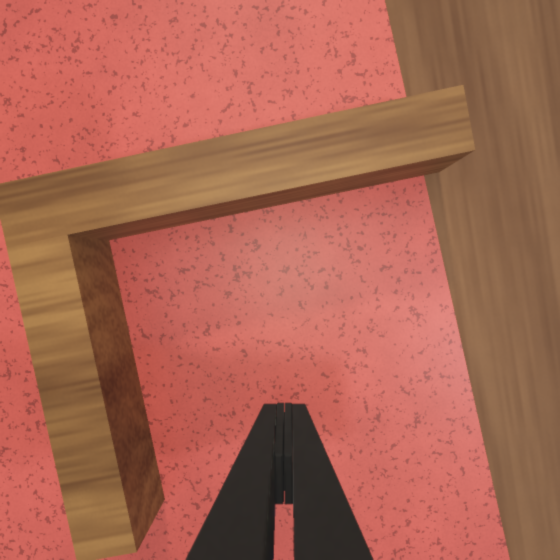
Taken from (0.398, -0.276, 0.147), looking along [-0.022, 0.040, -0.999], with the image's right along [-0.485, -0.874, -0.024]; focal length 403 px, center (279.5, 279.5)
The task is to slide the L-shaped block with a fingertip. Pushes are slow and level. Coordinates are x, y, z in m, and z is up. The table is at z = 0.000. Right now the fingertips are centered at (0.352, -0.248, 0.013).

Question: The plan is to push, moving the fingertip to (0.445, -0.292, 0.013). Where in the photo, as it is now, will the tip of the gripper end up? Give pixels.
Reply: (264, 117)

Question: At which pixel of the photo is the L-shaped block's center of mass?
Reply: (177, 265)

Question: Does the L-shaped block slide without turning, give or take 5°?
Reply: No.
